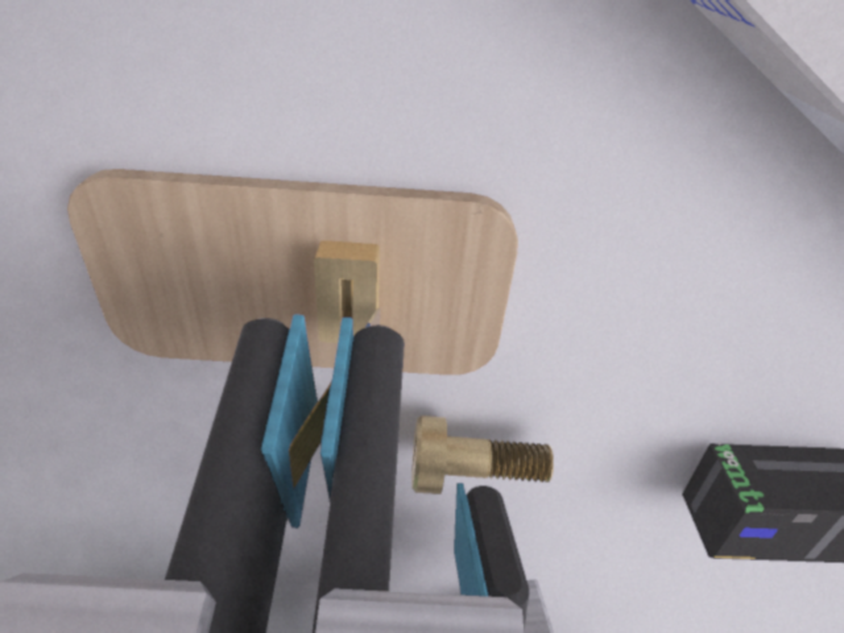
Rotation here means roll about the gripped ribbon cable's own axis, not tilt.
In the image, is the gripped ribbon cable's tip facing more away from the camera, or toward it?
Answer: Away
